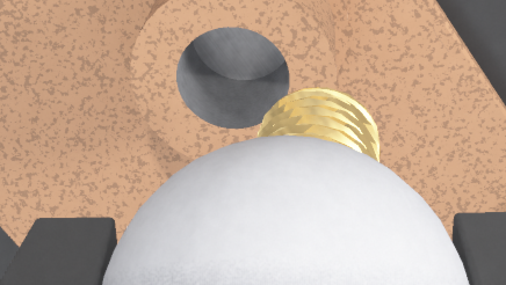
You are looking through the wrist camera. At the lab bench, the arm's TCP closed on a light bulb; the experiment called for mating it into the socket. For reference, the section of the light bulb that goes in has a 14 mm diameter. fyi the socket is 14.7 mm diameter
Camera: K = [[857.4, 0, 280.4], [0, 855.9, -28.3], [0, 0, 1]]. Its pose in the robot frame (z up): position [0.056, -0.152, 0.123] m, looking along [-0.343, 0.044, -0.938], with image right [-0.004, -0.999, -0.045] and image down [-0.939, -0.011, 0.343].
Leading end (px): [319, 140]
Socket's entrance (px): [232, 79]
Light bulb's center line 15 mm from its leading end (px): [306, 212]
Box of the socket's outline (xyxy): [176, 27, 289, 128]
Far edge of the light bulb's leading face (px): [313, 192]
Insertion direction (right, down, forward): [0.05, -0.34, 0.94]
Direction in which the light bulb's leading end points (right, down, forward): [0.13, -0.27, 0.95]

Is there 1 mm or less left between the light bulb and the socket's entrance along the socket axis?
No
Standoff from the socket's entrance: 14.3 mm
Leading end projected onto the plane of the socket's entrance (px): [320, 82]

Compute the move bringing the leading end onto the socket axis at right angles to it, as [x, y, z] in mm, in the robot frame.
[0.2, 11.3, 0.0]

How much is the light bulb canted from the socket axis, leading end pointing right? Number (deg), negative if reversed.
5.2

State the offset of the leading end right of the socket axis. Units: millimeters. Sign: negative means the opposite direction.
11.2

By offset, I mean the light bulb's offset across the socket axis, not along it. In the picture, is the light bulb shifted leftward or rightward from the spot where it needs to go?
It's shifted rightward.

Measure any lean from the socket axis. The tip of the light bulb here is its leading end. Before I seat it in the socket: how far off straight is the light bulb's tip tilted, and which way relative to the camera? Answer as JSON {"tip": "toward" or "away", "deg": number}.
{"tip": "away", "deg": 3.5}

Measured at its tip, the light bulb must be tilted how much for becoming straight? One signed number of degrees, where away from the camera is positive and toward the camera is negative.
-3.5°

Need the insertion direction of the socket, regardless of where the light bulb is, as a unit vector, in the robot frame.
[0.00, 0.00, -1.00]
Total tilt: 6.3 deg
